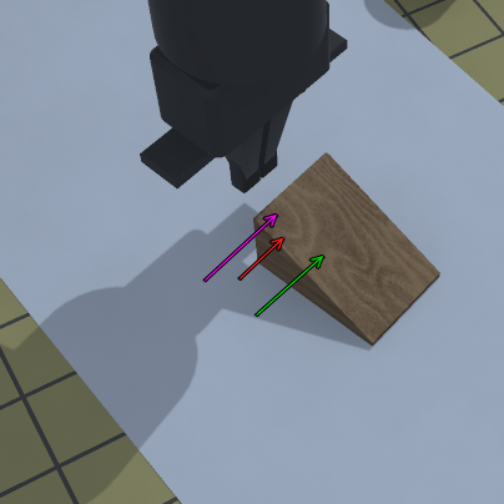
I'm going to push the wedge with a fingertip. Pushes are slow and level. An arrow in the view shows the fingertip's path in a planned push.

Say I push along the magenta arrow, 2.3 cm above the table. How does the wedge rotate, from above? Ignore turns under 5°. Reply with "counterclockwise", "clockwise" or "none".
clockwise
